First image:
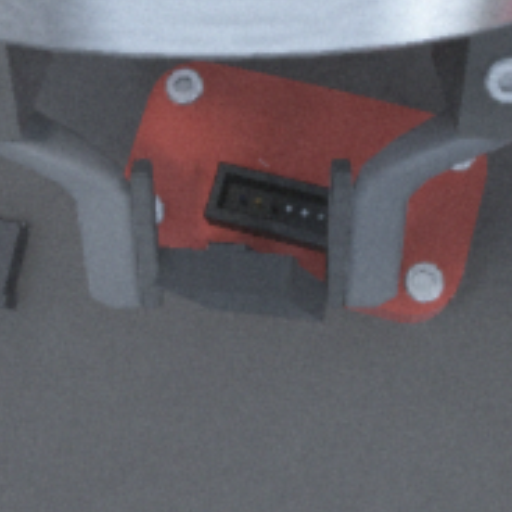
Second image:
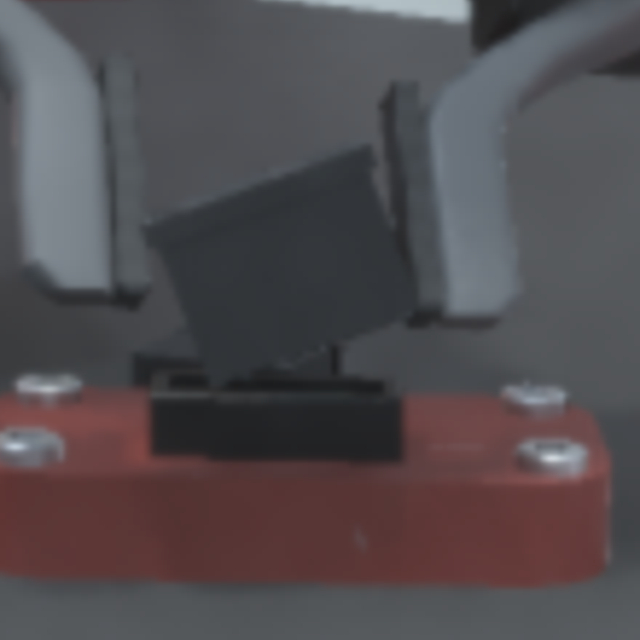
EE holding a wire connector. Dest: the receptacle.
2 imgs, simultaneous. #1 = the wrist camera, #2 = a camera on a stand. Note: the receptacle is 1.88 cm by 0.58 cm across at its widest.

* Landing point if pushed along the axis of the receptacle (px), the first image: (272, 306)
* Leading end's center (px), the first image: (268, 298)
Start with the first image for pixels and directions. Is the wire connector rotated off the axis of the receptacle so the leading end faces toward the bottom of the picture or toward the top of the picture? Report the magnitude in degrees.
6° down
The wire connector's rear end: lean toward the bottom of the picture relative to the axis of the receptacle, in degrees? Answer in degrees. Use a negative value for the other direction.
-6
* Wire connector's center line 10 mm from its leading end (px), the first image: (236, 280)
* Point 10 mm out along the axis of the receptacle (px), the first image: (274, 185)
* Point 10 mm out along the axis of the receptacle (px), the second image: (279, 272)
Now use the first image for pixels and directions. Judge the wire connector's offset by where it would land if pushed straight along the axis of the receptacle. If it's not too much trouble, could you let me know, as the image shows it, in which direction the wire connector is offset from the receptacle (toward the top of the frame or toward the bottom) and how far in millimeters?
Toward the bottom of the frame, 15.6 mm
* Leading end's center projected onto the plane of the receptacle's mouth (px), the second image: (313, 426)
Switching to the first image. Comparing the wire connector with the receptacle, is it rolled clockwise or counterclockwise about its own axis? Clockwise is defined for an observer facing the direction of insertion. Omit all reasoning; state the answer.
Counterclockwise
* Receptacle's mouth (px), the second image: (277, 384)
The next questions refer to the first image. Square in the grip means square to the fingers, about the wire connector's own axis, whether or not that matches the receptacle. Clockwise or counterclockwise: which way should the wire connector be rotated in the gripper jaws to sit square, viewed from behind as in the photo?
Counterclockwise
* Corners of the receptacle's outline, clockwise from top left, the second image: (170, 374), (384, 379), (385, 394), (167, 389)
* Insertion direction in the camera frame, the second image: [-0.04, 0.97, 0.26]
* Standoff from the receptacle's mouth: 0.0068 m
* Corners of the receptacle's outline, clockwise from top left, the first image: (226, 172), (345, 201), (335, 237), (215, 207)
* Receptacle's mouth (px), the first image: (280, 204)
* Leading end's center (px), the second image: (314, 346)
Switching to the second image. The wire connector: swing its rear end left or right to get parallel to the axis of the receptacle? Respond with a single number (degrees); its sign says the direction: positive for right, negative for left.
21
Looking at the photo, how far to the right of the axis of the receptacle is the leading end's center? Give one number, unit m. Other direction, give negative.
0.0031
